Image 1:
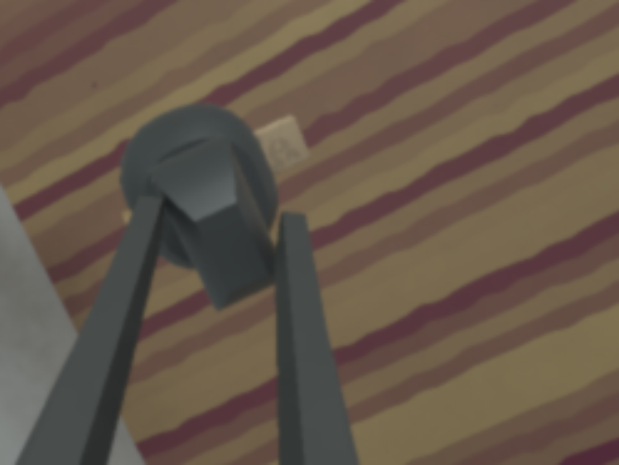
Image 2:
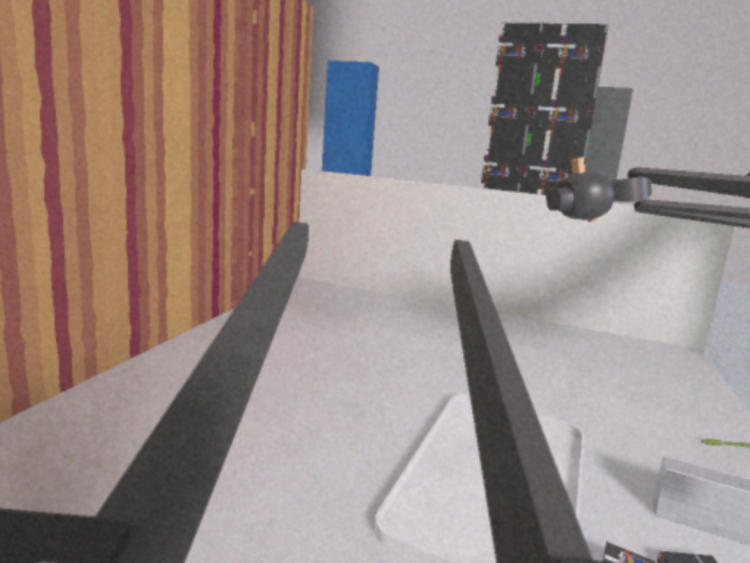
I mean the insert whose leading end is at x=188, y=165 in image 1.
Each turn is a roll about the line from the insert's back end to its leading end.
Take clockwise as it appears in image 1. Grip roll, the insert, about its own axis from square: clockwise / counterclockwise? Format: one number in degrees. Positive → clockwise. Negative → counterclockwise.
-29.9

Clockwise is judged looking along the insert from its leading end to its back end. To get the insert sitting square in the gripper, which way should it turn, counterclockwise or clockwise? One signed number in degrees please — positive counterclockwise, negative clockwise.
29.9
